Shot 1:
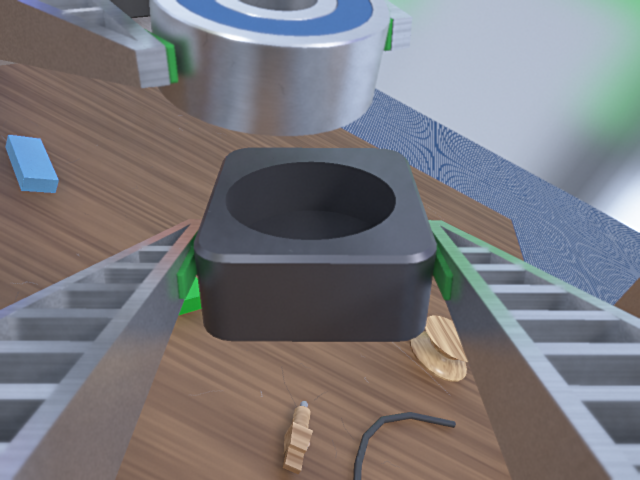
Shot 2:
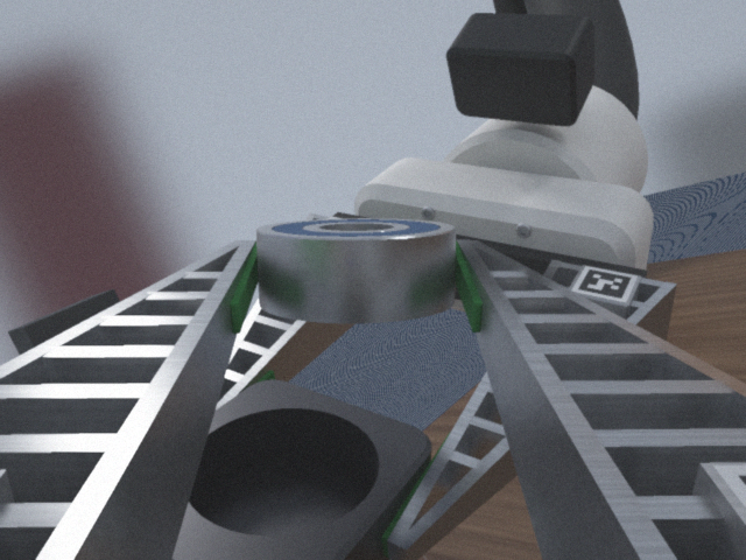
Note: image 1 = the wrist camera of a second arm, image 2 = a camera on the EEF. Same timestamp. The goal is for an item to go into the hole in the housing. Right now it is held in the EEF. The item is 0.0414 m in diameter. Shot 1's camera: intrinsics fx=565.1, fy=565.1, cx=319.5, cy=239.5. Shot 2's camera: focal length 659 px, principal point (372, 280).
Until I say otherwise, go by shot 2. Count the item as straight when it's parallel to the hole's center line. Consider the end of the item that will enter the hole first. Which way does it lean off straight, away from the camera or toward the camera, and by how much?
Toward the camera, 12.7°
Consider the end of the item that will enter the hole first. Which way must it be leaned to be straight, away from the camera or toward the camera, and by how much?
Away from the camera, 12.7°
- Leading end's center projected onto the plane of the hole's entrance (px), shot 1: (273, 231)
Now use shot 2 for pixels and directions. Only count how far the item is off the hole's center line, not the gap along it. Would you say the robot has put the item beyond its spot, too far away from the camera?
Yes
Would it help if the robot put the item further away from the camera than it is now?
No
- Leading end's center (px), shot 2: (357, 300)
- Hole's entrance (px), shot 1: (310, 195)
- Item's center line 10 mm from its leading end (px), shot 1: (270, 25)
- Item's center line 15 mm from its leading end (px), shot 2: (356, 229)
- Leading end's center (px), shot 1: (266, 77)
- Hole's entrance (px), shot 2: (282, 463)
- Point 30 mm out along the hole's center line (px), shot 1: (310, 75)
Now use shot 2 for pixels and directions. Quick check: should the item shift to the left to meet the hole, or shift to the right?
It should shift to the left.
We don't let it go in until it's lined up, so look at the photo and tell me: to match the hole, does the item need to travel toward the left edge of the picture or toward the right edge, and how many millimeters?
Toward the left edge, 17.1 mm
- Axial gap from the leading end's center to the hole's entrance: 34.3 mm
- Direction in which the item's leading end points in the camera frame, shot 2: [0.01, 0.98, 0.18]
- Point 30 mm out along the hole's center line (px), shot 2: (275, 341)
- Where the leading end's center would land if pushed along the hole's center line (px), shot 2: (357, 433)
